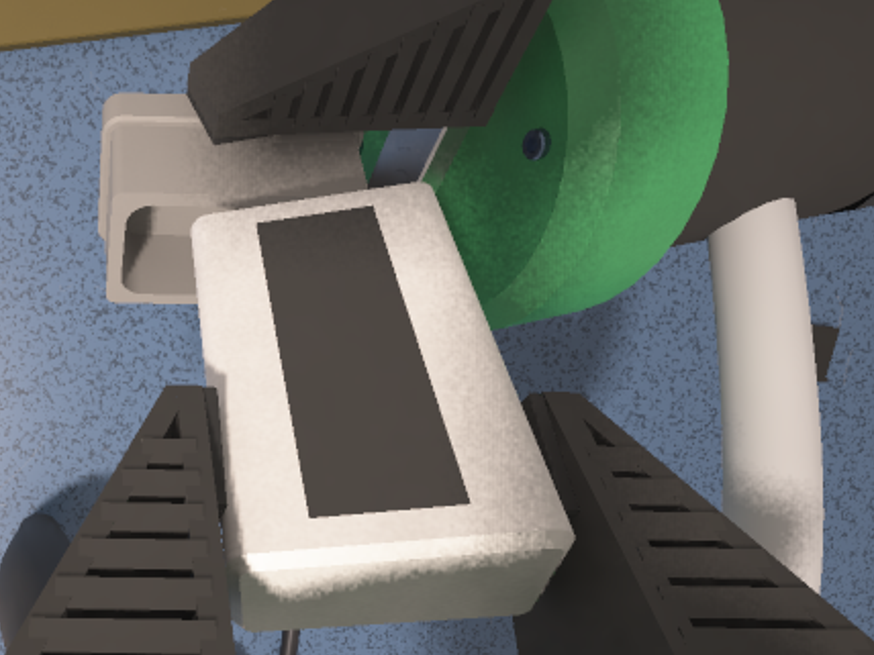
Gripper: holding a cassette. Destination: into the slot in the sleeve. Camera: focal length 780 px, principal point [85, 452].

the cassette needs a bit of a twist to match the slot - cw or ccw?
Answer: cw
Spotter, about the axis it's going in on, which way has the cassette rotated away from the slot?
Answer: Counterclockwise
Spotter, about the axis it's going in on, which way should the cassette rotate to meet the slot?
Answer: Clockwise
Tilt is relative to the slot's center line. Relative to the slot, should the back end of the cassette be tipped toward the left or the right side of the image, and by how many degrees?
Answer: Toward the left side, 2 degrees
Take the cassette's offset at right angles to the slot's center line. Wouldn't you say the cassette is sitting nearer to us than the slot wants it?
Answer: Yes
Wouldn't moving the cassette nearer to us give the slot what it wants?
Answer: No
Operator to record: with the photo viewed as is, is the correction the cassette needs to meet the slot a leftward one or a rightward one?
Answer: Leftward
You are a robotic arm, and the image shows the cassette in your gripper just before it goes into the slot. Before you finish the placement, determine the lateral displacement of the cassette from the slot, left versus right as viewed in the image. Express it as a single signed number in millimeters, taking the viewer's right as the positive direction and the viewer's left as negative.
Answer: +12.4 mm
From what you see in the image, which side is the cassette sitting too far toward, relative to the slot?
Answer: The right
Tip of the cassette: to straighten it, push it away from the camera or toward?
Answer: Toward
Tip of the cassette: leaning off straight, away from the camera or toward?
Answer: Away
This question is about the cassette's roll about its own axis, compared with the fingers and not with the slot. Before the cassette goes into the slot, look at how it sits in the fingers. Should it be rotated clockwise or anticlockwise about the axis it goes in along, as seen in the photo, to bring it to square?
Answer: It should be rotated clockwise.
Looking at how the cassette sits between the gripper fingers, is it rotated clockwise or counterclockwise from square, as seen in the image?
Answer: Counterclockwise
